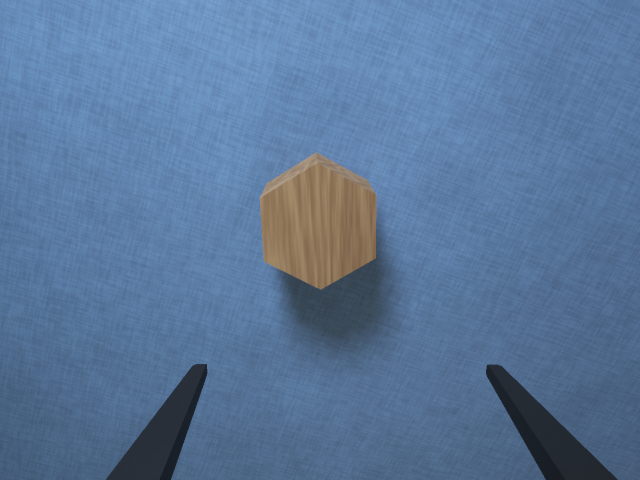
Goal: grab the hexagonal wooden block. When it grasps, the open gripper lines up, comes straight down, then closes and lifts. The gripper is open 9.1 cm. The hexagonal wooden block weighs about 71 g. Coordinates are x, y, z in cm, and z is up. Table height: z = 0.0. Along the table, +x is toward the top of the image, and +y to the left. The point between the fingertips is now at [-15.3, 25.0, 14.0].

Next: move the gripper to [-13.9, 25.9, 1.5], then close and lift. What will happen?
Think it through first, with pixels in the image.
Open fingertips: [236, 222] and [397, 223]
Their height above the table: 1.5 cm
Way in: clear.
The fingers overlap it by 2.5 cm from their tips.
Width at the pads: 5.8 cm
Once gripped, the pads press on it head-on.
Weight: about 71 g
Center of mass: [318, 218], 0.4 cm horizontally from the middle of where it's gripped
The pads can hold that.
Answer: It's held firmly, and lifts cleanly.
